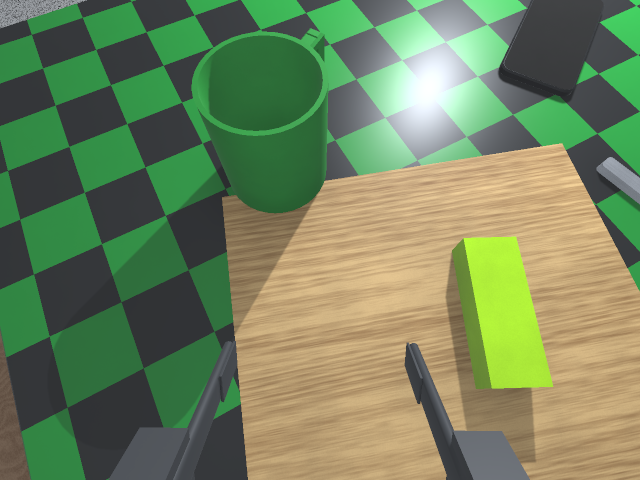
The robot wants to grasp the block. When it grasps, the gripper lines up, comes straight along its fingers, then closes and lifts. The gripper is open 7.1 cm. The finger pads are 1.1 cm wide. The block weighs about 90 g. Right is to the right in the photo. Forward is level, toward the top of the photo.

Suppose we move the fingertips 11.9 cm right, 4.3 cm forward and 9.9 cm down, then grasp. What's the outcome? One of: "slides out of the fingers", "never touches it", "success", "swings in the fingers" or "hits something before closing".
success

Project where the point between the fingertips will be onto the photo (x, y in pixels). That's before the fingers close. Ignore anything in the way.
[487, 304]

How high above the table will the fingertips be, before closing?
1.1 cm
